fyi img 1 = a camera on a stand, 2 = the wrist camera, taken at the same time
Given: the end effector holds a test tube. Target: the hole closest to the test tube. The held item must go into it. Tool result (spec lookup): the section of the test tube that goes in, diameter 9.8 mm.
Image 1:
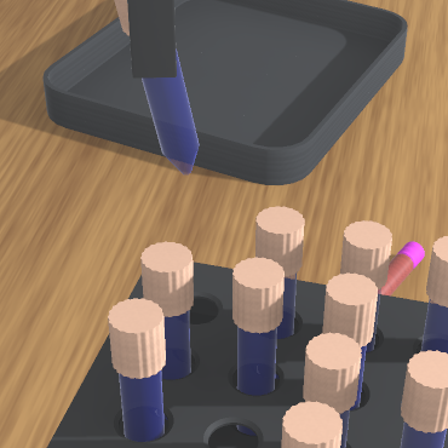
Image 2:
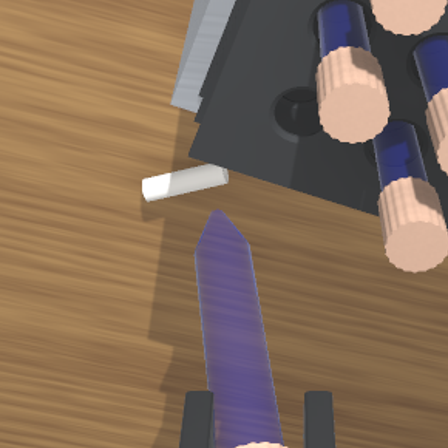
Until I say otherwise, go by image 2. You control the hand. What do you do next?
Swing the test tube's tail end 10° left and 10° to the near side, pivoting on its tip. Shift the test tube 16.1 mm right and 1.3 mm to the near side. Then slide it straight in.
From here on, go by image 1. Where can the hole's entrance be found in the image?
(196, 307)
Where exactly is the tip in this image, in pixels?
(186, 171)
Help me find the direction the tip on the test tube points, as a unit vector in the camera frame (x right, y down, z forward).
[0.08, 0.60, 0.80]
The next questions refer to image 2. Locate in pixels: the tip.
(217, 214)
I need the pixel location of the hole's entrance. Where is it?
(302, 115)
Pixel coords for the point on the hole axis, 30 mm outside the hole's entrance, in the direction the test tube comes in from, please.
(305, 200)
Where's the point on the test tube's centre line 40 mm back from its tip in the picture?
(245, 420)
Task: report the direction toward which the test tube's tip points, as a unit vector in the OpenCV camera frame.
[-0.17, -0.59, 0.79]
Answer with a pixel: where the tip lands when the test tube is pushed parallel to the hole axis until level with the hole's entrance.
(227, 117)
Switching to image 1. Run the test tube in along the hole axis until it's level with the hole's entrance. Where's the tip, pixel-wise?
(189, 272)
